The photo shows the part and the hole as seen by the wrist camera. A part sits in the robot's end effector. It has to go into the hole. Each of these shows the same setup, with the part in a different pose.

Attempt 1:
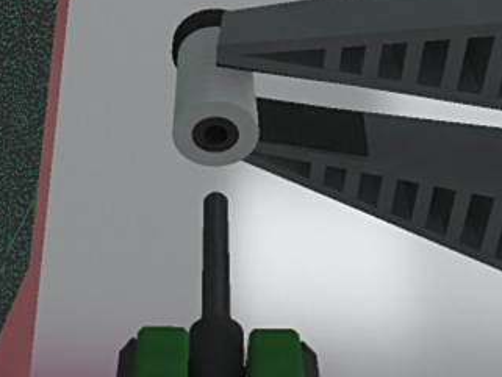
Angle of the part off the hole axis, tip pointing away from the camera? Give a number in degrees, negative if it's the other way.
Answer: 0
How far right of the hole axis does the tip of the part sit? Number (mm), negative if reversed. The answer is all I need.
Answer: 0.0
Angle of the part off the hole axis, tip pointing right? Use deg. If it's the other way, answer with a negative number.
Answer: 0
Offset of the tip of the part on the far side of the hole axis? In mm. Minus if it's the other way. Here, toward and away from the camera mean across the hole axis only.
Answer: 0.0

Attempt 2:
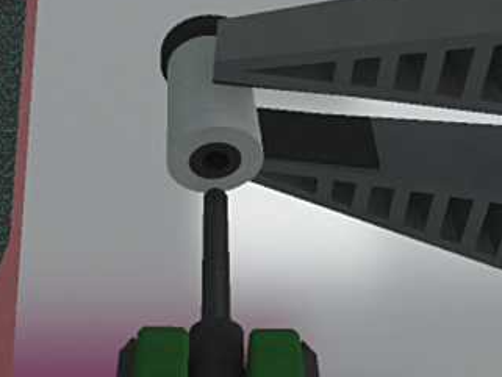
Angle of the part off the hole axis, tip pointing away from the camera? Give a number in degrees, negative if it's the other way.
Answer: 0
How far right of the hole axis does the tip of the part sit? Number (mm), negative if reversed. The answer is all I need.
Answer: -0.3
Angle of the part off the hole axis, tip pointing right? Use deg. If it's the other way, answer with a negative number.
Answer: 4
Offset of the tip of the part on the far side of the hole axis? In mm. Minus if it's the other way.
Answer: 4.1

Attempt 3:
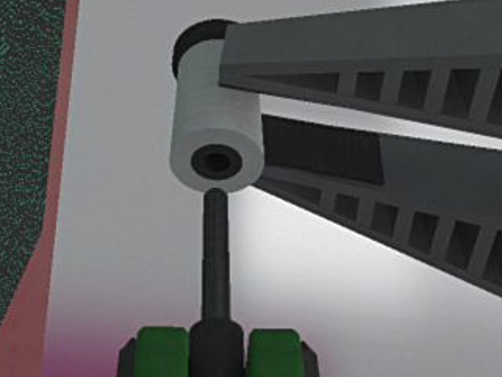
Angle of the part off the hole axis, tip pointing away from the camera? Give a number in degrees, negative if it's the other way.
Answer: -1
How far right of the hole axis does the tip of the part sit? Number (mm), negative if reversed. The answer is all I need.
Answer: -0.1
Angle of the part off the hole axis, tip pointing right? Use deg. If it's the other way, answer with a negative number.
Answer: -1
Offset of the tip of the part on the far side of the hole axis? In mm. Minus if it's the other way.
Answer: 2.0

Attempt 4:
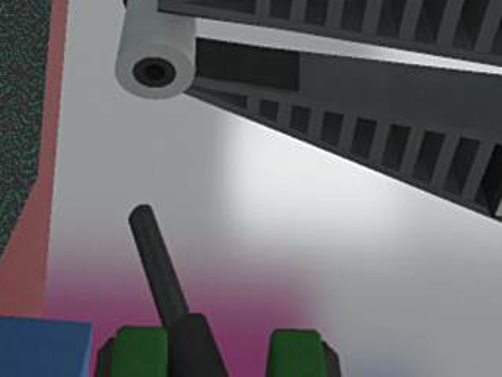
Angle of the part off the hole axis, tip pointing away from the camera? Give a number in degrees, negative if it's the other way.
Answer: 11
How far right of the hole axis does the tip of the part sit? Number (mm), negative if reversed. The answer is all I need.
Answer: 0.1
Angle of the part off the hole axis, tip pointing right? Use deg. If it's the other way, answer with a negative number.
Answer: -24
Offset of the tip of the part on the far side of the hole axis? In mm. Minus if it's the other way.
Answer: 1.7
